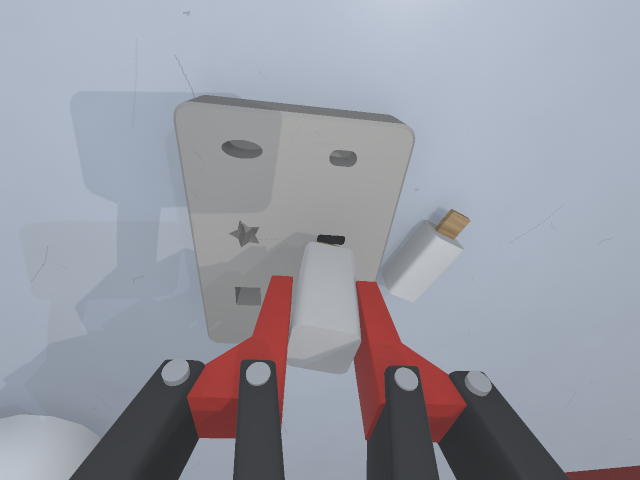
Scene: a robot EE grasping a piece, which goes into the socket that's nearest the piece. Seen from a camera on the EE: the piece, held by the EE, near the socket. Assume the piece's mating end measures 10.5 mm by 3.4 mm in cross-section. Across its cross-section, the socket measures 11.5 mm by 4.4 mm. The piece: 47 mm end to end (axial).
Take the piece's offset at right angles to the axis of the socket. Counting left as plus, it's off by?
2 mm

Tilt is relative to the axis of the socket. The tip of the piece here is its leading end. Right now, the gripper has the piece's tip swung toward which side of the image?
Right

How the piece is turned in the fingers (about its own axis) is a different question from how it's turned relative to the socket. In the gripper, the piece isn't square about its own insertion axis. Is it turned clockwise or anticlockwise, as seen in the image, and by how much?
clockwise, 6°

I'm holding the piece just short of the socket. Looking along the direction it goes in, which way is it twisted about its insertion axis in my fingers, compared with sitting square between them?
Clockwise

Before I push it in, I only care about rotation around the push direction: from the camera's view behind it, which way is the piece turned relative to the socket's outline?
Clockwise

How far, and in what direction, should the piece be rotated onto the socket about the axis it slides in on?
6 degrees counterclockwise

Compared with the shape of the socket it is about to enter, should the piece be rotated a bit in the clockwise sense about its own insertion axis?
No
